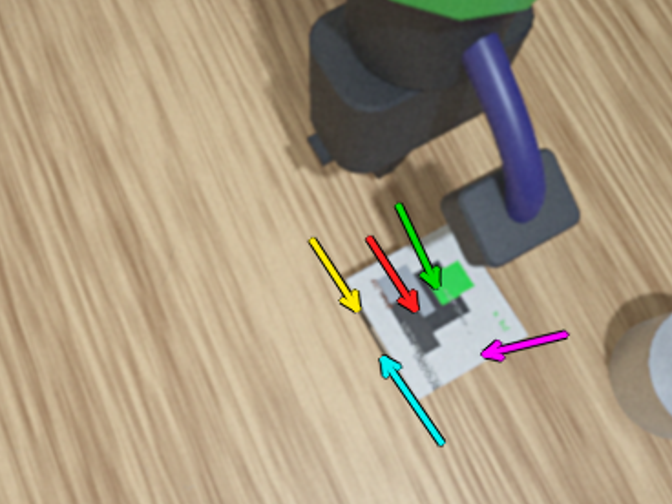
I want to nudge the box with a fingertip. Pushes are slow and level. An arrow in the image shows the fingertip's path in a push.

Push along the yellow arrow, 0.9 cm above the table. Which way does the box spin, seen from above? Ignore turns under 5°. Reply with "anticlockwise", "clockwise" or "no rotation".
anticlockwise
